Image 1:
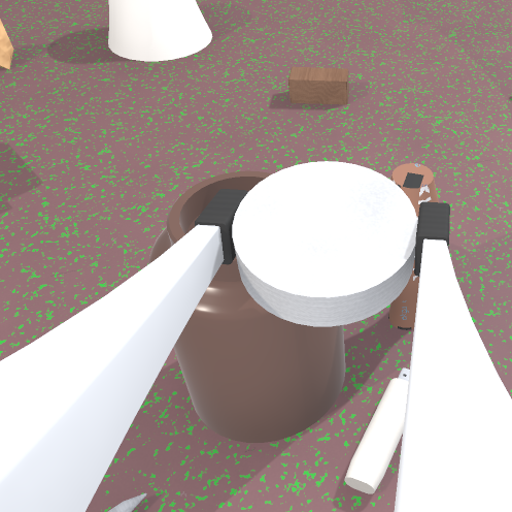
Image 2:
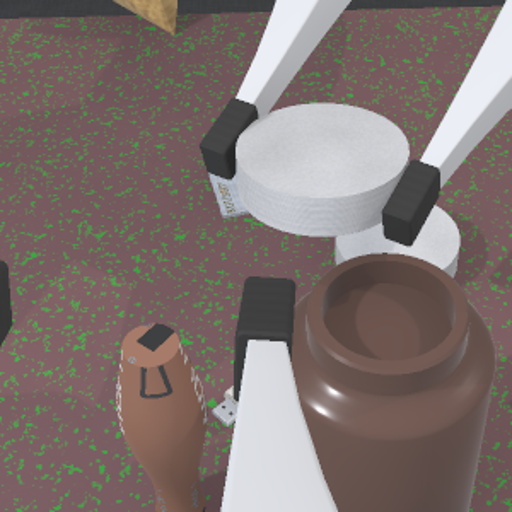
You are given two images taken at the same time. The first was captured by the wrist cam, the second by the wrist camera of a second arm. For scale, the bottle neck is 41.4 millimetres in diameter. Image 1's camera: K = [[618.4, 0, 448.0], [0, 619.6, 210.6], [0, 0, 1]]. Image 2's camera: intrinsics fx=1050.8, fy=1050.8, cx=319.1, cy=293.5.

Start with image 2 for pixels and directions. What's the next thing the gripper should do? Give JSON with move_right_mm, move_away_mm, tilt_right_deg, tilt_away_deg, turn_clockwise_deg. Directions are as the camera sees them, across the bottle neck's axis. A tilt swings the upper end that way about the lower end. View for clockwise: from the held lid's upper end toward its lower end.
{"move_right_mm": 18.1, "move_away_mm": -35.6, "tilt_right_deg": 0, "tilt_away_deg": -7, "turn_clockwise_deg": 0}
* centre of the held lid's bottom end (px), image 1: [328, 253]
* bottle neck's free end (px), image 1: [239, 210]
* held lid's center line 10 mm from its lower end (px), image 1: [327, 228]
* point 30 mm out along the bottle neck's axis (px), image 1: [223, 126]
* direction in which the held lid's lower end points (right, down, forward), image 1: [-0.12, 0.68, 0.72]
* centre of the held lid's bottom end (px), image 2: [322, 186]
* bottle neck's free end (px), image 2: [388, 308]
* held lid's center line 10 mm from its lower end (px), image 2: [322, 154]
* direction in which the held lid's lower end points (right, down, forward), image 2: [0.00, 0.76, 0.65]
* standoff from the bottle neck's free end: 0.90 cm
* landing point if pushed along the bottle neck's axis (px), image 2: [322, 210]
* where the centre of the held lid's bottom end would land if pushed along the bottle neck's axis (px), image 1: [330, 277]
